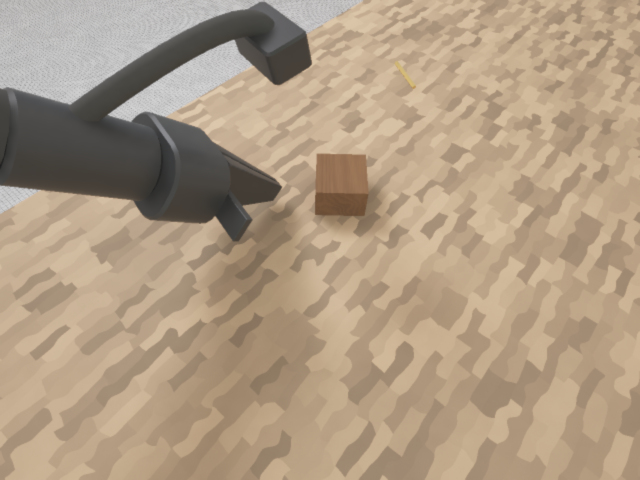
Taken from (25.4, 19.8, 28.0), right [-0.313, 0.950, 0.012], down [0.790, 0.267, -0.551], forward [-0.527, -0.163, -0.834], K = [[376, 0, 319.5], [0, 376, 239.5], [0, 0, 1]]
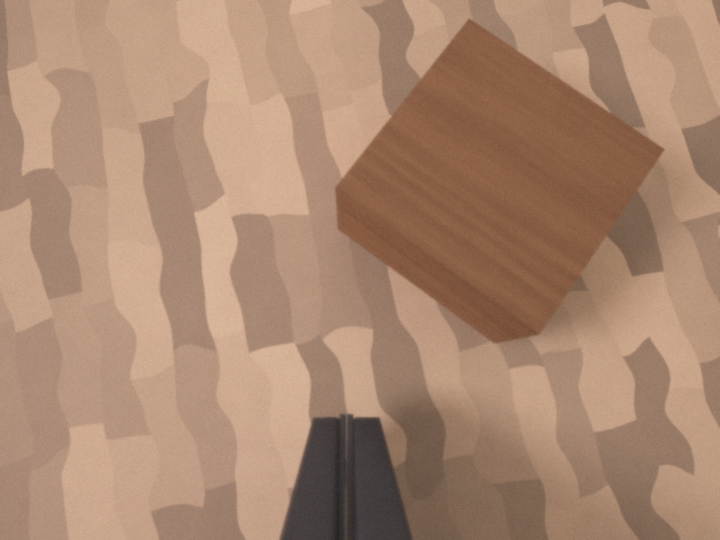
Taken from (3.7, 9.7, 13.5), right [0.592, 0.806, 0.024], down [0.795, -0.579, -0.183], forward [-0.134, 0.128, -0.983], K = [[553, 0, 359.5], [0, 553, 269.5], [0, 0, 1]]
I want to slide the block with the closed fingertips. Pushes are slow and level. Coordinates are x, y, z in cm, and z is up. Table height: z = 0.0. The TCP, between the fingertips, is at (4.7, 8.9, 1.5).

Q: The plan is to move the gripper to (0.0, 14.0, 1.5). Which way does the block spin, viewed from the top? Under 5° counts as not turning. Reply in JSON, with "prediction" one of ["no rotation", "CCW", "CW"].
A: {"prediction": "CW"}

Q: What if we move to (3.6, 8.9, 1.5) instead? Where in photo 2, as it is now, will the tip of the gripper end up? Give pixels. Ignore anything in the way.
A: (315, 394)
